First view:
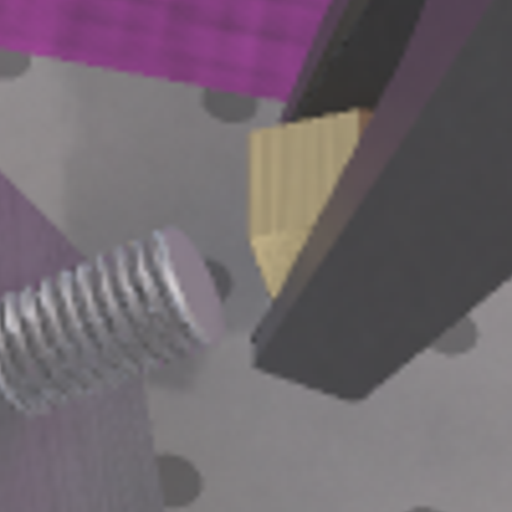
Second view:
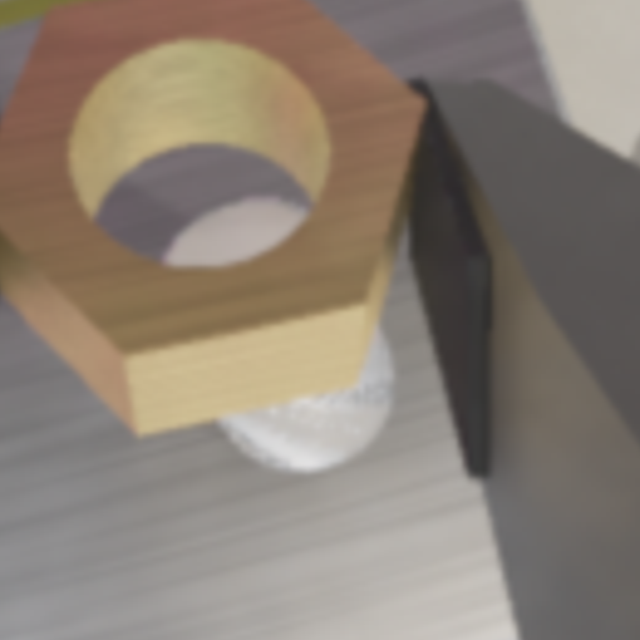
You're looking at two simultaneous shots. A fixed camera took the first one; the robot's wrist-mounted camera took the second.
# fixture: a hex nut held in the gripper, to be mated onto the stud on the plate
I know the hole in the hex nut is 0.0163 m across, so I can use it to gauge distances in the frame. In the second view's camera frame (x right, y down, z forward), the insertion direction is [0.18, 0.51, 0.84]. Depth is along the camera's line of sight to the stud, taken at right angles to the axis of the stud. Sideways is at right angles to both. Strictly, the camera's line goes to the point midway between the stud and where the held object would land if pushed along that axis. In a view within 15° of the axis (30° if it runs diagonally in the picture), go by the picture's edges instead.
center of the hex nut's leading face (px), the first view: (288,239)
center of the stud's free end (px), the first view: (196,284)
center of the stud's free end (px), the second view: (251,293)
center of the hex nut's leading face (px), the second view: (206,245)
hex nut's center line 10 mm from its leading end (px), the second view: (201,177)
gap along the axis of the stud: 12.6 mm
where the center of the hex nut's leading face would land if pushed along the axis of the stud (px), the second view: (240,300)
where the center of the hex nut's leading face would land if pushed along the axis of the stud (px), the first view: (194,277)

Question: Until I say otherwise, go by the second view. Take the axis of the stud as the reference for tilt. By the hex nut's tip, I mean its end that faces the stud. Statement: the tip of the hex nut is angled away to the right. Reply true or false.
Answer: false

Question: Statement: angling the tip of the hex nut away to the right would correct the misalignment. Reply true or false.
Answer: true
